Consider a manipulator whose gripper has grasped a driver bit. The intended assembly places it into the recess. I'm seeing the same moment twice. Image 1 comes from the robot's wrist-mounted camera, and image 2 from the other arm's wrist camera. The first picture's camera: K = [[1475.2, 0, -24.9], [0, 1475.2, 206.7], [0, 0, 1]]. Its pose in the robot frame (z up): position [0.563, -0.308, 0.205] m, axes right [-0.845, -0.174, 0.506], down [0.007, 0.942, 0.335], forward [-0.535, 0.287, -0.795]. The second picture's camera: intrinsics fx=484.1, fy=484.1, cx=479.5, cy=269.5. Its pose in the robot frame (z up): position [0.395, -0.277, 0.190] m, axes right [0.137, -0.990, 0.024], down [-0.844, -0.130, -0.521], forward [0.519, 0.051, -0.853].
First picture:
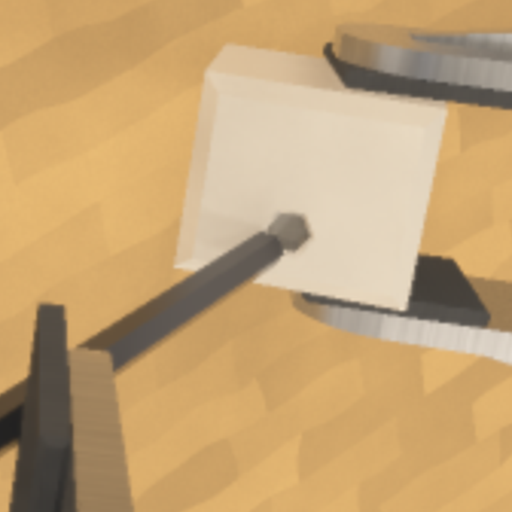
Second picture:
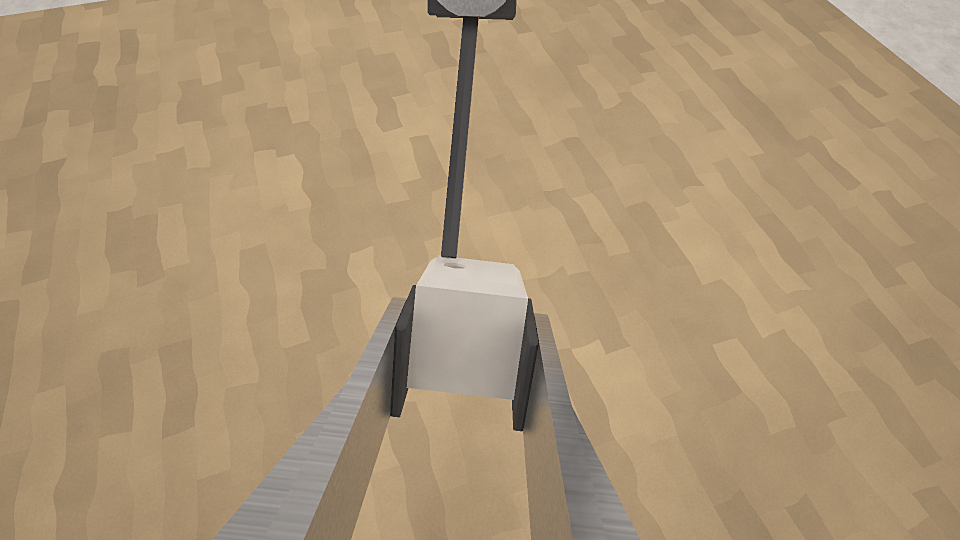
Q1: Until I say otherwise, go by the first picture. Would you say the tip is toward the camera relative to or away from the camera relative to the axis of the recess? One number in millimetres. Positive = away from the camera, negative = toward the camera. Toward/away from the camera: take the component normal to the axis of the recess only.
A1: +1.9

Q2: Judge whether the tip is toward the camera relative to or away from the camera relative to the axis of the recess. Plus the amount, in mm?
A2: Away, 1.9 mm

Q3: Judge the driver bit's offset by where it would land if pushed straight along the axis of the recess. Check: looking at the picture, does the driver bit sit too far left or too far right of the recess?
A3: Too far left

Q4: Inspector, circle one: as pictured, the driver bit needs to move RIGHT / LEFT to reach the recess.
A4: Right

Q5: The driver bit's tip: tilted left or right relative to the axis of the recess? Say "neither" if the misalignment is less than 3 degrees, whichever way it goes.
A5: Right

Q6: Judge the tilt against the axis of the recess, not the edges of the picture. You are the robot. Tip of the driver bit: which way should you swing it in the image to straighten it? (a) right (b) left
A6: b
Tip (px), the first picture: (267, 248)
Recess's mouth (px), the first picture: (288, 233)
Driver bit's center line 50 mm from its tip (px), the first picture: (45, 395)
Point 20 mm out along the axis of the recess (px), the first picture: (274, 287)
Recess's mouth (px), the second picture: (455, 265)
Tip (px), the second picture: (448, 257)
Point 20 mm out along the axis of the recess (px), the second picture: (464, 175)
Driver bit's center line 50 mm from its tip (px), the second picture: (468, 43)
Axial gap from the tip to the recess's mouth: 1.2 mm
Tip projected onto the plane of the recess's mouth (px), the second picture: (448, 263)
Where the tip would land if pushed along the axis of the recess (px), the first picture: (268, 245)
